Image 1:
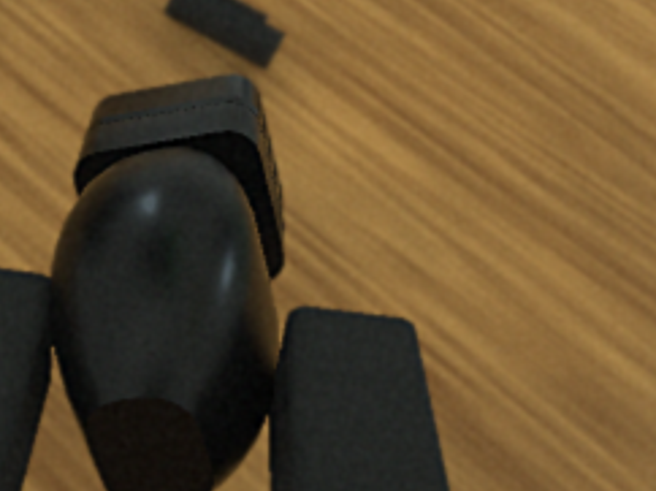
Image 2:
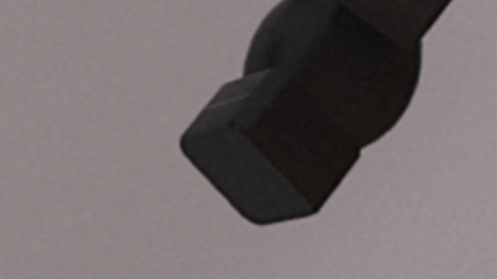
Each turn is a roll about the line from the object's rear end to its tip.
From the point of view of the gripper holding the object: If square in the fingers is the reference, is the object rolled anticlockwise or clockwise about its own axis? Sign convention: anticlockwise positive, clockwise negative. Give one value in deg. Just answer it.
20
